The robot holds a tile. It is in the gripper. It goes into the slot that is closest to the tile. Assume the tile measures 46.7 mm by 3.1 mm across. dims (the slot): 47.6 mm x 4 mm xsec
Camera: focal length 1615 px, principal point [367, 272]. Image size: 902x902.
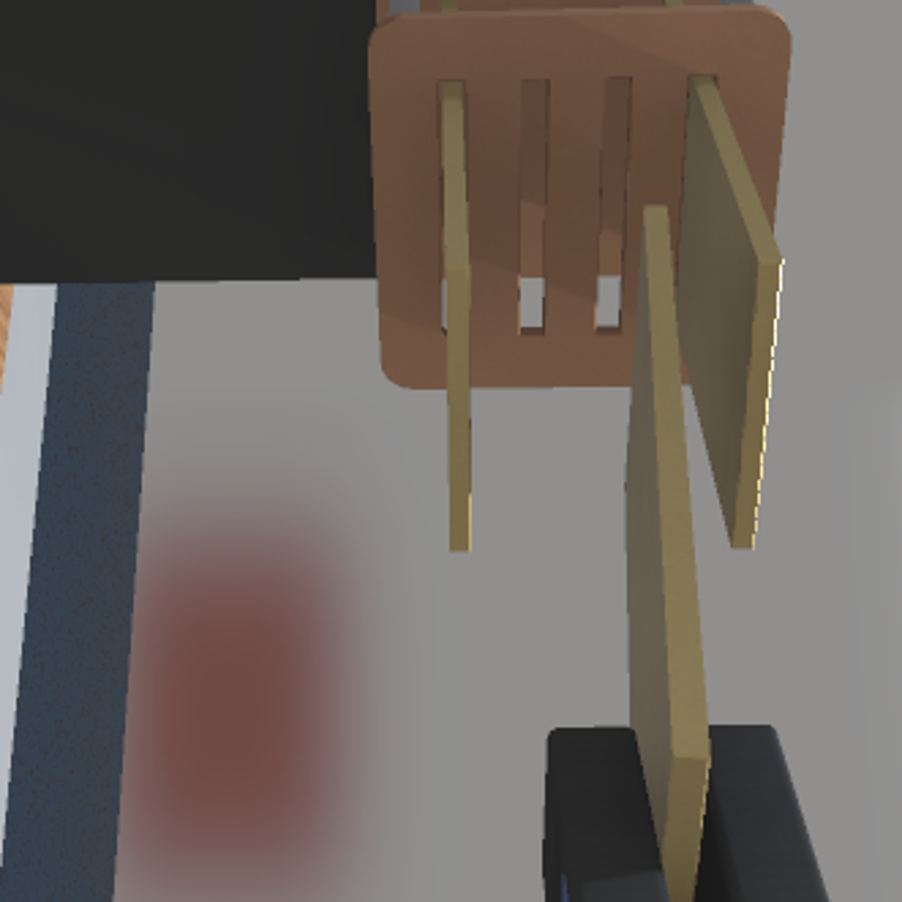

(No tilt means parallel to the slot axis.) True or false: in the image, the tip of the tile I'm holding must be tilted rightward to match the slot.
False
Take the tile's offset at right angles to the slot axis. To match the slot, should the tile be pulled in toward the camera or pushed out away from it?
Pushed out
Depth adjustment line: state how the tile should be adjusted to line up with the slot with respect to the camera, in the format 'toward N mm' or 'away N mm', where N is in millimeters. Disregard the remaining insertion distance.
away 1.2 mm
